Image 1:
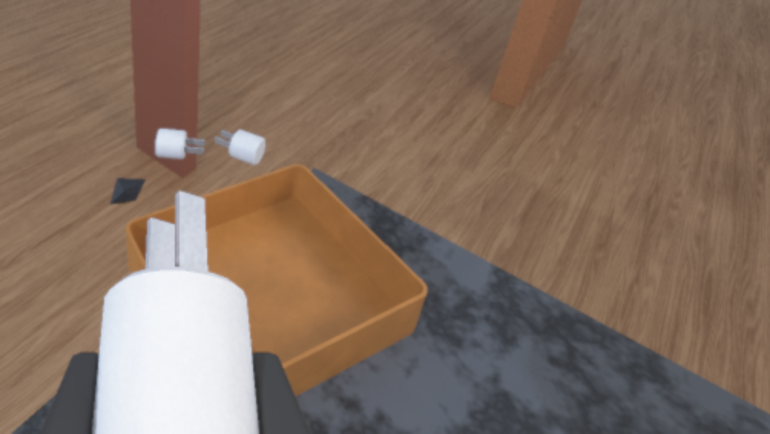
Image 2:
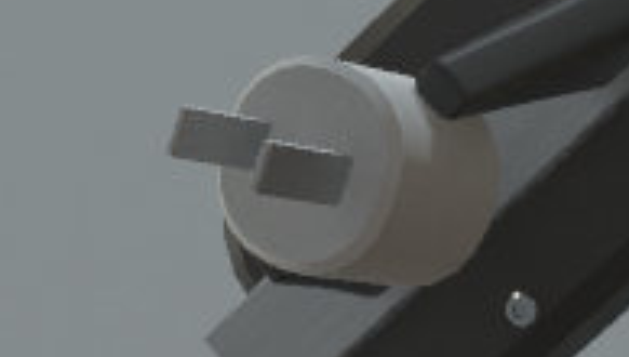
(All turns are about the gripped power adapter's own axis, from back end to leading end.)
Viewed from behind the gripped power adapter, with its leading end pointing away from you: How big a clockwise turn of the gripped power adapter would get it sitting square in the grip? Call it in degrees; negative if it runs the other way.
-30.0
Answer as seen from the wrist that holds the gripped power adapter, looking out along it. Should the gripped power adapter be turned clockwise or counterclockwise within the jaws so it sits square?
Counterclockwise
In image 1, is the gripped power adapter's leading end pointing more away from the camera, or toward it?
Away
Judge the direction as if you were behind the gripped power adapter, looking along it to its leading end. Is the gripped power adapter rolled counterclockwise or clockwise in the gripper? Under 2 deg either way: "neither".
Clockwise
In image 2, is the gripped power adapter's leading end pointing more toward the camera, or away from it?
Toward
